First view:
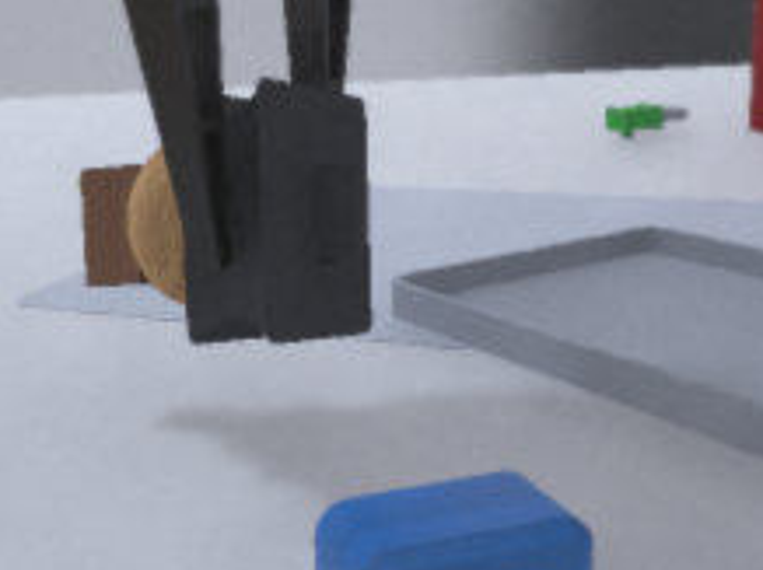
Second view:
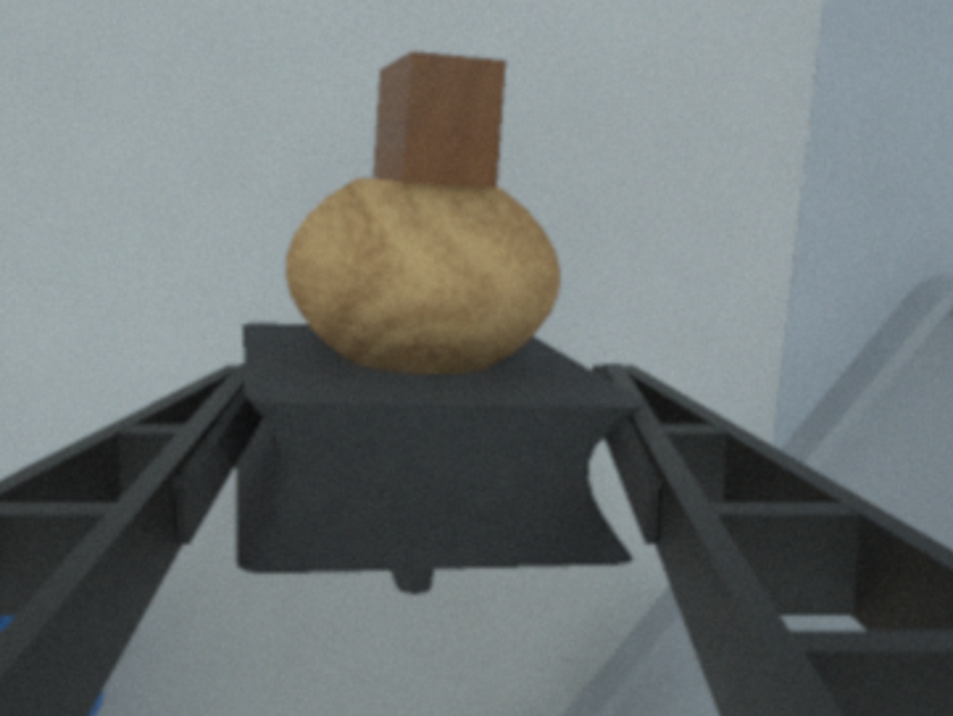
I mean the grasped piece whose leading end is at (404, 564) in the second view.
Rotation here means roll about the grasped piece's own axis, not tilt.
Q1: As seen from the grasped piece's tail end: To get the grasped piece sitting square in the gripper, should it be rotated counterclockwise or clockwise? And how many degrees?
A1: 13° clockwise
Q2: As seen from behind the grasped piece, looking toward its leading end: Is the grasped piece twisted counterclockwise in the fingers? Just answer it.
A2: Yes
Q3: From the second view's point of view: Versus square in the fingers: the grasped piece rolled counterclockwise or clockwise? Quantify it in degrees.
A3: 13° counterclockwise
